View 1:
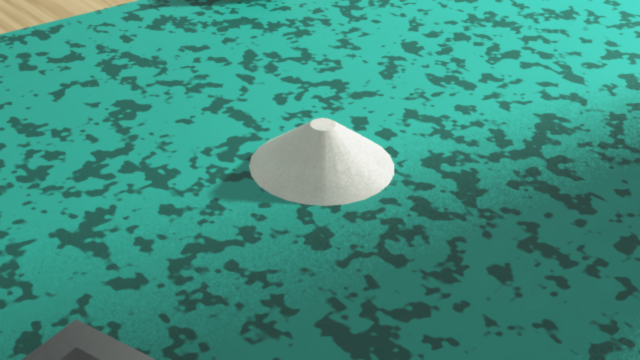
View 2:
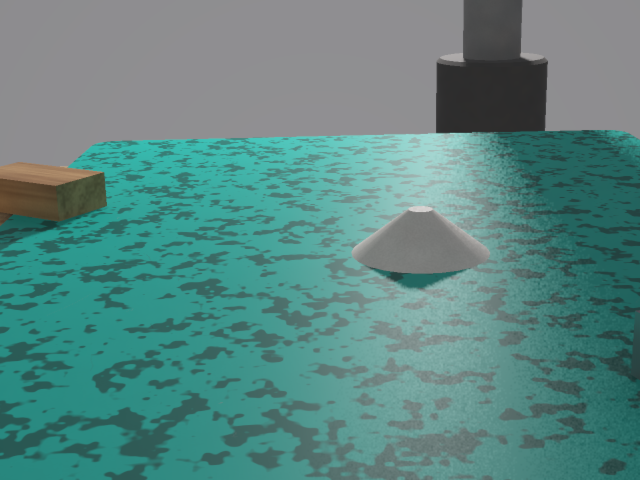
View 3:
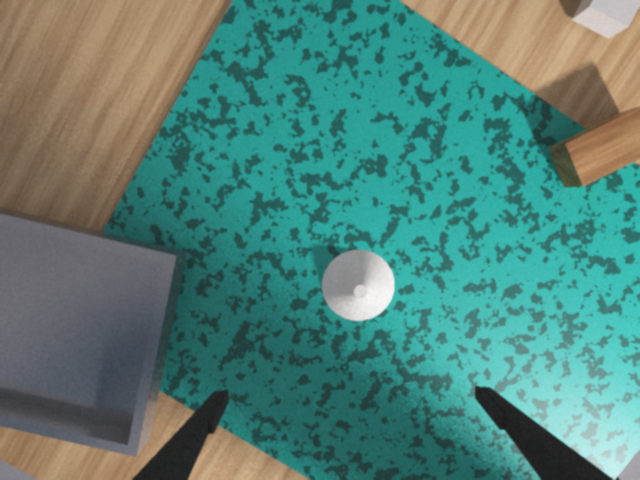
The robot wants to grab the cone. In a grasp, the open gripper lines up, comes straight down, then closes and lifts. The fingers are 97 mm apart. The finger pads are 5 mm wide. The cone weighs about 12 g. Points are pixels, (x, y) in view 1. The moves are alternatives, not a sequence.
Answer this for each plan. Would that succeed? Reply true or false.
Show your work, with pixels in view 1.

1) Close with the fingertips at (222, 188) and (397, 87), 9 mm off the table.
Way in: clear.
The fingers overlap it by 8 mm from their tips.
They meet a corner or a slope.
That's too steep for friction to hold.
Answer: false

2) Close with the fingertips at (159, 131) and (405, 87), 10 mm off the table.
Way in: clear.
Between the pads: nothing. They close 8 mm short of it.
Answer: false
